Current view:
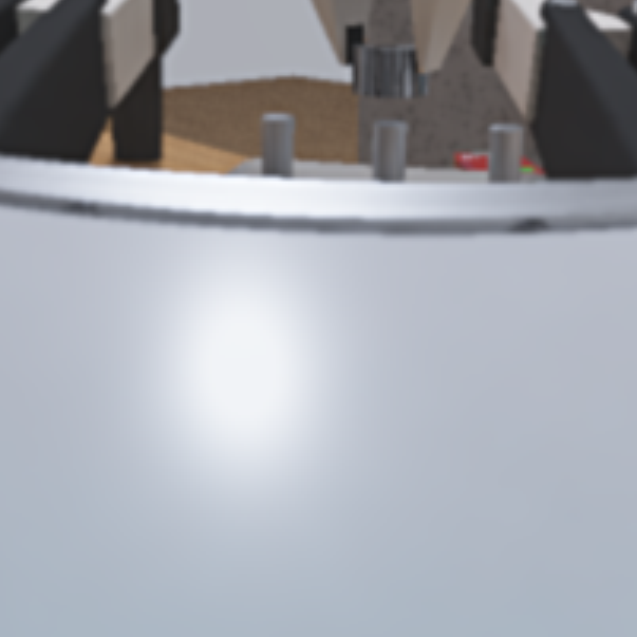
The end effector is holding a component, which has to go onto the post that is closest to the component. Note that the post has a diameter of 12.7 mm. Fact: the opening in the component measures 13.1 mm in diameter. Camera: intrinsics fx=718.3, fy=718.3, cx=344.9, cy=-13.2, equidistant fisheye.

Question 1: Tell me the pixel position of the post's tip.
[390, 123]
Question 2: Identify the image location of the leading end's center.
[389, 93]
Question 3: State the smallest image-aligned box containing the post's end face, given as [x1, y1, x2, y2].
[373, 120, 406, 126]
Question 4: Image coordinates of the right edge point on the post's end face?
[406, 123]
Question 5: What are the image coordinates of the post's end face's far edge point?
[390, 120]
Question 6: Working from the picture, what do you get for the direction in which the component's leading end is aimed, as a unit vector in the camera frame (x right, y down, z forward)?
[-0.02, 1.00, -0.04]
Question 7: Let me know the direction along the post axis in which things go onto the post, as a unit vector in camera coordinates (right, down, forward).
[-0.02, 1.00, -0.01]
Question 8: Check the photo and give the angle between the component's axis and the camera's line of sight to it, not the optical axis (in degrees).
84°
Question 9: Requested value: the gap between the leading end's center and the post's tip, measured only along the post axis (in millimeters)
11 mm
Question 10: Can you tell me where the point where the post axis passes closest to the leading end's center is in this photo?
[390, 94]
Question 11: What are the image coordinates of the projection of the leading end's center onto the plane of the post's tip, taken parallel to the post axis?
[389, 122]
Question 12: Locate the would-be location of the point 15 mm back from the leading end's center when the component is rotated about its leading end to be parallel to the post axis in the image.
[390, 55]
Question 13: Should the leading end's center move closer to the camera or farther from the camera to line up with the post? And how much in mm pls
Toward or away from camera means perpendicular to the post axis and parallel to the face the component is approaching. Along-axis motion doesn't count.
Can't tell exactly from this view: probably between 25 mm closer and 3 mm farther. I'd look again from closer, or from another side.
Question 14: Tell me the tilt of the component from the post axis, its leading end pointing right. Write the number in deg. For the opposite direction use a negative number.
0
